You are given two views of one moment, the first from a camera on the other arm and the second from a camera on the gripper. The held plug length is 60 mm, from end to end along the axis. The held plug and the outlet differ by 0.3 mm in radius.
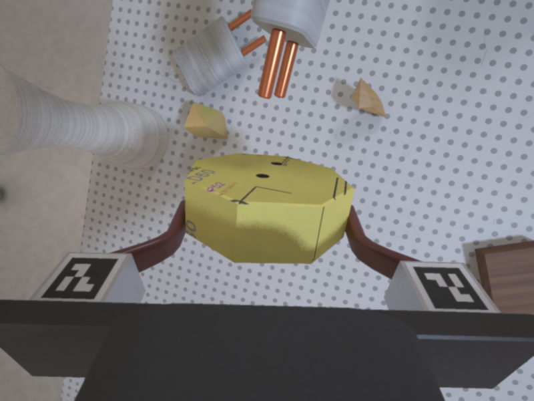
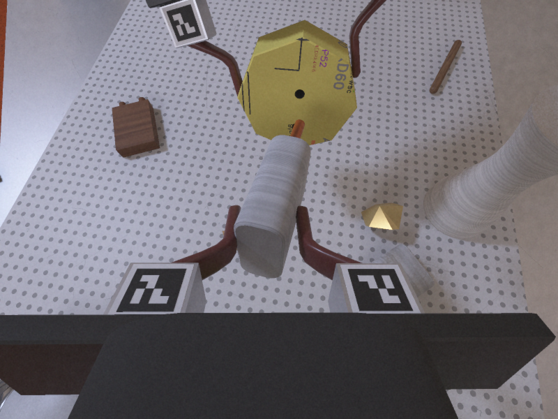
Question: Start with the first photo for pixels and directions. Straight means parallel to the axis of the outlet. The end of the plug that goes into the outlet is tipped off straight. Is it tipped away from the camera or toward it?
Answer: away
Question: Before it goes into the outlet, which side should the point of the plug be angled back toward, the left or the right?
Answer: It should be angled back toward the right.
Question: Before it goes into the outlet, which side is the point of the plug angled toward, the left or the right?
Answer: It's angled toward the left.
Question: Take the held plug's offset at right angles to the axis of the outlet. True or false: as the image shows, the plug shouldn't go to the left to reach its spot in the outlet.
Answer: True
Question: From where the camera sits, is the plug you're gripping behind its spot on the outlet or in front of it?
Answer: In front
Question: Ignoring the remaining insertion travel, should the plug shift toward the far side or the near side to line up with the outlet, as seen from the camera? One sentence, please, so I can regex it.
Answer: It should shift toward the far side.
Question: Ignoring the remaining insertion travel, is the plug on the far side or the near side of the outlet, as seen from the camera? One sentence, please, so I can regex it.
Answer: It is on the near side.
